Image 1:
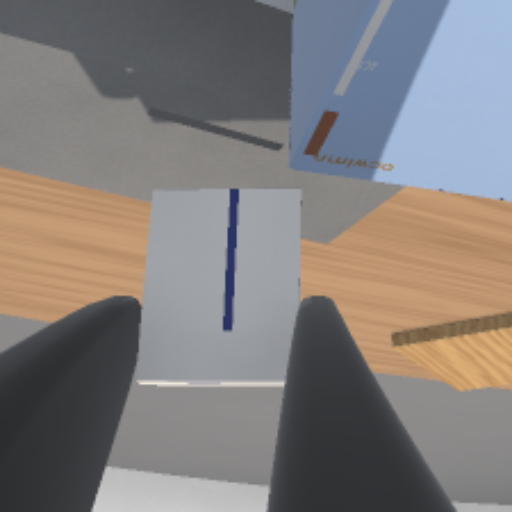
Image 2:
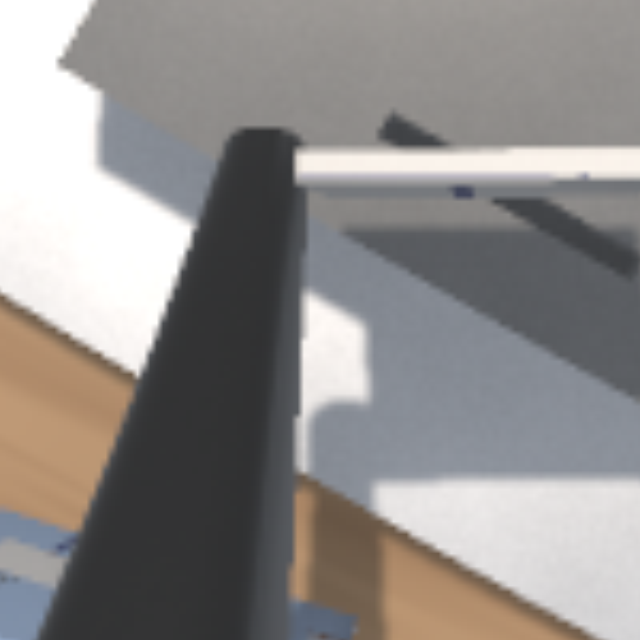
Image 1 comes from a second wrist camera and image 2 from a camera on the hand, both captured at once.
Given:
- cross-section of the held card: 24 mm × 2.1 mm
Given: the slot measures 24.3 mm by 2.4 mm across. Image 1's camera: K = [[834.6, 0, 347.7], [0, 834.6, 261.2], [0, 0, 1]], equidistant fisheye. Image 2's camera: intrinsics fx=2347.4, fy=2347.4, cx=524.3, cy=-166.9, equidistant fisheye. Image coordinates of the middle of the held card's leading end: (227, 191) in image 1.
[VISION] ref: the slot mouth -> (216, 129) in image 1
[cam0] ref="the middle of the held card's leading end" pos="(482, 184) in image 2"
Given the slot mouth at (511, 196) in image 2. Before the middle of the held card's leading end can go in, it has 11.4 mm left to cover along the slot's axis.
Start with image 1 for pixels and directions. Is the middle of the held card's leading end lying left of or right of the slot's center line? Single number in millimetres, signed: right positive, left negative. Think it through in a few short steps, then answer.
Leading end at (227, 191), slot at (216, 129)
Gap along the axis ≈ 11.4 mm
Pushed straight in, it lands at (230, 131)
Its miss has a component of 14.3 px right
Scale that way ≈ 5.96 px/mm
Offset = 14.3 / 5.96 = 2.4 mm
Answer: 2.4
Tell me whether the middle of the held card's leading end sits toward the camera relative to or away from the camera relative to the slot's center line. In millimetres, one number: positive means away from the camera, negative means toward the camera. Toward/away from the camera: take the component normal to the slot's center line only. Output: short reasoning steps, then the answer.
Leading end at (227, 191), slot at (216, 129)
Gap along the axis ≈ 11.4 mm
Pushed straight in, it lands at (230, 131)
Its miss has a component of 0.8 px away from the camera
Scale that way ≈ 3.2 px/mm
Offset = 0.8 / 3.2 = 0.2 mm
Answer: 0.2
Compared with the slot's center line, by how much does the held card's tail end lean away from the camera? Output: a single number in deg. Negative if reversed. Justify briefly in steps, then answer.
Leading end at (227, 191)
30 mm back along its center line: (217, 371)
If it were straight, that would be at (217, 371)
The difference has a component of 0.0 px toward the camera
At about 1.87 px/mm, that's 0.0 / 1.87 = 0.0 mm
Its tail end leans asin(0.0 / 30) = 0° that way
Answer: 0
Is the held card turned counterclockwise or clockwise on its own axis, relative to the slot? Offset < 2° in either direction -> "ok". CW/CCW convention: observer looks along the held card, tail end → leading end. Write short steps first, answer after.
Across its leading end, its midline runs from (154, 192) to (301, 190)
Matched to the slot, that would run from (157, 173) to (292, 207)
So it's rolled about 30° counterclockwise
Answer: counterclockwise
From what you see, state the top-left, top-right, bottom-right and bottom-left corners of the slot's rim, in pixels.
(150, 107), (284, 144), (278, 151), (146, 114)
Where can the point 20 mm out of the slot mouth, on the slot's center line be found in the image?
(208, 238)
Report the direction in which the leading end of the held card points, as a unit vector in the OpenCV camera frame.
[-0.01, -0.92, 0.40]
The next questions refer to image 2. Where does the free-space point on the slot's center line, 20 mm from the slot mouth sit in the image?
(513, 187)
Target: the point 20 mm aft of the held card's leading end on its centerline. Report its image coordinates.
(481, 173)
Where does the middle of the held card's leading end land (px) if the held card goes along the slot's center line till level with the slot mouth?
(483, 189)
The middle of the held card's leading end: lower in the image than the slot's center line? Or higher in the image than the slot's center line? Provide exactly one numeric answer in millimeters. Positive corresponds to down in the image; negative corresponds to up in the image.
-0.6
